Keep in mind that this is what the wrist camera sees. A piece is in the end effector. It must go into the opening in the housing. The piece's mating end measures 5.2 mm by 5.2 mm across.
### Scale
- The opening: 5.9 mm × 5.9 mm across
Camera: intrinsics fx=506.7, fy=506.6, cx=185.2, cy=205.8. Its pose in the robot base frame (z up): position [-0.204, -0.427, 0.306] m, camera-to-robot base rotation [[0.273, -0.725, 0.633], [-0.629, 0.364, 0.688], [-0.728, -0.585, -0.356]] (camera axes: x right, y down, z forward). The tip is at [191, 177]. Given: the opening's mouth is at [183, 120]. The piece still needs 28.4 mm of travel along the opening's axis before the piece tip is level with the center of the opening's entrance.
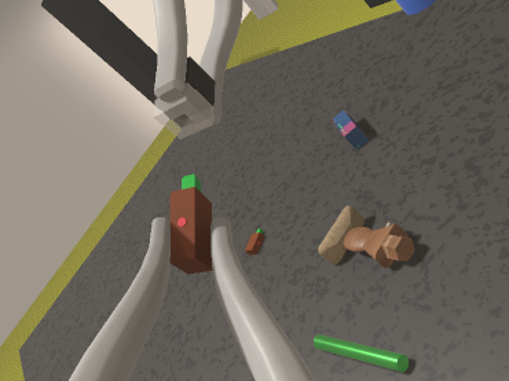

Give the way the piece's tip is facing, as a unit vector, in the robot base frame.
[0.93, -0.04, 0.37]
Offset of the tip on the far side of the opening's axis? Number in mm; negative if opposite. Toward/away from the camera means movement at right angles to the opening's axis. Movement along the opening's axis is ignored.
-3.3
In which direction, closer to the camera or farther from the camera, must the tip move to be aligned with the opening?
Farther
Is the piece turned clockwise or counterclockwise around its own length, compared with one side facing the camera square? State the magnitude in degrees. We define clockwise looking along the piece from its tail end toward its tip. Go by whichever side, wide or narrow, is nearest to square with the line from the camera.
Hard to tell from this view: probably between 6° counterclockwise and 43° counterclockwise. A closer look or another angle would help.
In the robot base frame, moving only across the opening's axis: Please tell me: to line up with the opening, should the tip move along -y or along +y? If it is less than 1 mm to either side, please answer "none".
+y
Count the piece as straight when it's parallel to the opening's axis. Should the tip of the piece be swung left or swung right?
It should be swung right.
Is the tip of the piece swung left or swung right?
It's swung left.
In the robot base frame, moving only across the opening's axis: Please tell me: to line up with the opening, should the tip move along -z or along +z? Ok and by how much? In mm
+z, 1.6 mm
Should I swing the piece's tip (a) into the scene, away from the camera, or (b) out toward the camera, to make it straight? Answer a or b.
a
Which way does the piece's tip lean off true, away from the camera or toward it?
Toward
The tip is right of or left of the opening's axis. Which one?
Right
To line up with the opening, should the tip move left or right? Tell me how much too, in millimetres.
Left, 4.5 mm
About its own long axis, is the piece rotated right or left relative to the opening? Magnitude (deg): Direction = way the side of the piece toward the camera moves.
Unclear from this view: somewhere between 8° right and 46° right. I'd look again from closer, or from another side.
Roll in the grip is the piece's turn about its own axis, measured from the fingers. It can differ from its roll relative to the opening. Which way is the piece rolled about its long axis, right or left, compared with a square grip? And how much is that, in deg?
Hard to tell from this view: somewhere between 52° left and 14° left. A closer look or another angle would help.
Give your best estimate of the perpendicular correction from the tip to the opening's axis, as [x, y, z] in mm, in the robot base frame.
[-0.5, 5.3, 1.6]
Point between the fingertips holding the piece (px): [191, 230]
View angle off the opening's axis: 50°
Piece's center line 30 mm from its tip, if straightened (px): [186, 253]
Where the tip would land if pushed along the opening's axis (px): [195, 116]
